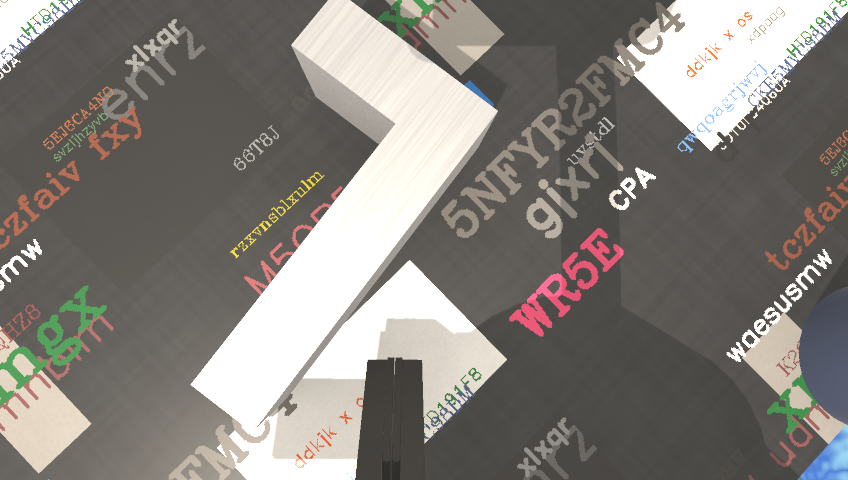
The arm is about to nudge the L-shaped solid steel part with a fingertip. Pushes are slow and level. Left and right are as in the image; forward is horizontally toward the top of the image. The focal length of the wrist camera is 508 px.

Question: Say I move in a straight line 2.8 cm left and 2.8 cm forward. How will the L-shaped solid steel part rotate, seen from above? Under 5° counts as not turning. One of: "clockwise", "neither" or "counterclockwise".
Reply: clockwise

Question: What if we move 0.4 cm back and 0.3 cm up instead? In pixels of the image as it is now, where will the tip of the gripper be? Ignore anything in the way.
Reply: (394, 391)

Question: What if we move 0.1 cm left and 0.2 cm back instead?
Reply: (390, 383)

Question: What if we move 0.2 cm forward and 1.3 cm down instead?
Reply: (395, 362)
